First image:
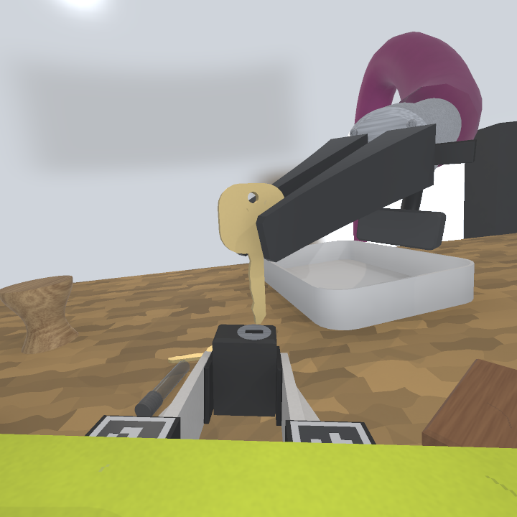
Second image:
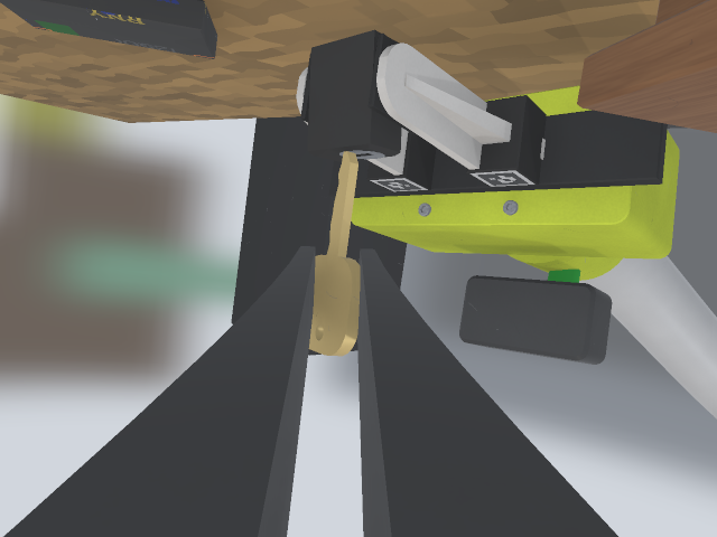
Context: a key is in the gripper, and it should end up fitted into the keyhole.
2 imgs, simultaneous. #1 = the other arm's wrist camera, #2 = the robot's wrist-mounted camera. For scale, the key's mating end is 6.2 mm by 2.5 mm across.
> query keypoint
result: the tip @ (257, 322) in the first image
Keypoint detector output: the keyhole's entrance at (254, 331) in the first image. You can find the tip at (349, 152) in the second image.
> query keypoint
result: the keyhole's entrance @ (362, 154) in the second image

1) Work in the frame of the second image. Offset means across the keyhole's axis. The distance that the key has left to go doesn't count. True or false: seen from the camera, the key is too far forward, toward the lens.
True
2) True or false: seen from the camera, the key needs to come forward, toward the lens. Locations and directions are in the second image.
False
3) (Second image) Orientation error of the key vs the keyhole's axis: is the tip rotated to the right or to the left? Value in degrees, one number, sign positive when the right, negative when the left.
5
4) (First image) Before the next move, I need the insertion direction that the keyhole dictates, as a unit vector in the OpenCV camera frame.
[-0.01, 0.98, 0.19]
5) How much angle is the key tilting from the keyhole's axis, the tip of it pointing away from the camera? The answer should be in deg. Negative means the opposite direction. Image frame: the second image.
1
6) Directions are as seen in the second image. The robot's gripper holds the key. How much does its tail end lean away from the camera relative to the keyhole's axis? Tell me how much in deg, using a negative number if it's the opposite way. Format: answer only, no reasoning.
-1
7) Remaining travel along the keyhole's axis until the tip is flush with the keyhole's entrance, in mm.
0.5 mm
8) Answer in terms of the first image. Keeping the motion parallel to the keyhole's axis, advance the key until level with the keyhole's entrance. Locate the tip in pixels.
(257, 324)
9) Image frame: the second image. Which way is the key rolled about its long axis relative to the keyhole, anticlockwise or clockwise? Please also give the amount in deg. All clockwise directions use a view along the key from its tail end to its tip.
17 degrees anticlockwise
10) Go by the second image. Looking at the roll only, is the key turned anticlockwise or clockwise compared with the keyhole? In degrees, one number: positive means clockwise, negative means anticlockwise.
-17
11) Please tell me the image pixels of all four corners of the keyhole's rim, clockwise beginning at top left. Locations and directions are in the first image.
(245, 329), (263, 330), (263, 333), (244, 333)
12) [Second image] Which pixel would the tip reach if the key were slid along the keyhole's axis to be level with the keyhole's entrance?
(349, 150)
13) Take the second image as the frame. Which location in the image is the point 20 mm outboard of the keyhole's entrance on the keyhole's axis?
(359, 230)
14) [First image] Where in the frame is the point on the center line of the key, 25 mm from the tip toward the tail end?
(254, 257)
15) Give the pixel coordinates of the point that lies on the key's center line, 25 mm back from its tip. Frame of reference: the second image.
(336, 249)
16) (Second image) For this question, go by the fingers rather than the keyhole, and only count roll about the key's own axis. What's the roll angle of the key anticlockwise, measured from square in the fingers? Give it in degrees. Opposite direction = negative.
-31
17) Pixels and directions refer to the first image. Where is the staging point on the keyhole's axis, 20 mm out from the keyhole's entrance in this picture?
(254, 277)
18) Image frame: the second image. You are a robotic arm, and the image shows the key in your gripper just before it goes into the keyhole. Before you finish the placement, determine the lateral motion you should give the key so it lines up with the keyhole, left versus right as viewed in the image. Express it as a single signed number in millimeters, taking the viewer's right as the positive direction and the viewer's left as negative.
+3.3 mm
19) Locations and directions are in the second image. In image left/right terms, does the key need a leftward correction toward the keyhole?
No
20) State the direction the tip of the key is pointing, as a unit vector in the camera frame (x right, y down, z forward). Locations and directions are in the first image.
[0.04, 0.99, 0.11]
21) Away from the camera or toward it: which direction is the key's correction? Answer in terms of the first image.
Toward the camera.
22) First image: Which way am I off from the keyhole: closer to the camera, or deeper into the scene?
Deeper into the scene.
